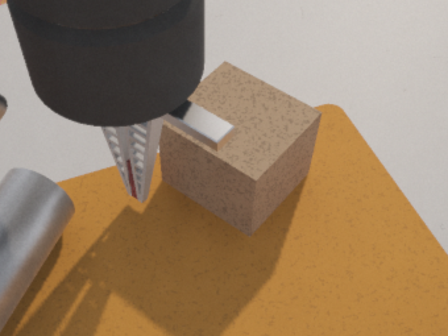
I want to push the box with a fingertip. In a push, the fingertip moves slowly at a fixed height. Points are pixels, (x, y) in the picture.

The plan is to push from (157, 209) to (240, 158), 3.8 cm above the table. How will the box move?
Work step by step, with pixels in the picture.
In the picture, it goes mostly right.
The center of mass is at (237, 148). Projected to the push's height, it's at (238, 129).
The push's line passes below the center of mass.
Pushing right, below the center of mass, turns it counterclockwise.
Answer: It slides, and turns counterclockwise by about 10° (seen from above).
